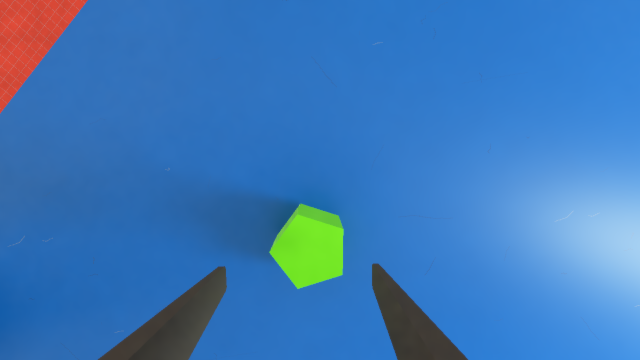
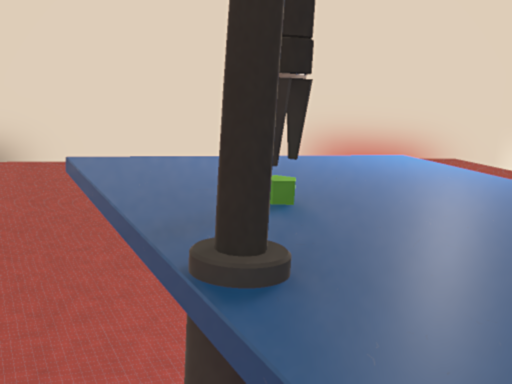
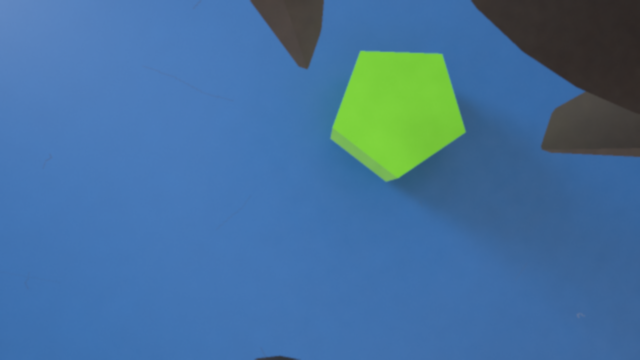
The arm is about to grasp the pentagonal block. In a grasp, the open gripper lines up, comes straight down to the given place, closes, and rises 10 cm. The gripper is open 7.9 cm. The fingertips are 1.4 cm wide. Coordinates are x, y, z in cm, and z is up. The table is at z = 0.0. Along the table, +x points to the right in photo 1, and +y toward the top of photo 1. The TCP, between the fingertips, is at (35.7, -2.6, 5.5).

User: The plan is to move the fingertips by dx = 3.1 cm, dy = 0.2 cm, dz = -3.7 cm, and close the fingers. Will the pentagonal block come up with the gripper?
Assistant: No

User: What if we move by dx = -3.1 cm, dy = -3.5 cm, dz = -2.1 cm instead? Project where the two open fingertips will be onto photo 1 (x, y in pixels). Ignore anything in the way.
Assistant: (191, 313) and (315, 311)

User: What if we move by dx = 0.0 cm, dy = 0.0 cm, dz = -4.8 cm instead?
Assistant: (249, 244) and (357, 242)

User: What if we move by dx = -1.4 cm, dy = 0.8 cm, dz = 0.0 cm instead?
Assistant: (198, 263) and (345, 261)

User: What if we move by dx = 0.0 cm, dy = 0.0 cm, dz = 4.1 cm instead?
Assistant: (186, 333) and (396, 328)

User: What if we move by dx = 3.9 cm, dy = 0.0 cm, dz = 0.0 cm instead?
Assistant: (298, 276) and (443, 273)

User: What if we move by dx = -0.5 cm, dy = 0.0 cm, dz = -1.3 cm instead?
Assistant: (224, 266) and (357, 263)

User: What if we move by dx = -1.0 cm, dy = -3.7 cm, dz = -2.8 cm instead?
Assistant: (228, 308) and (346, 306)
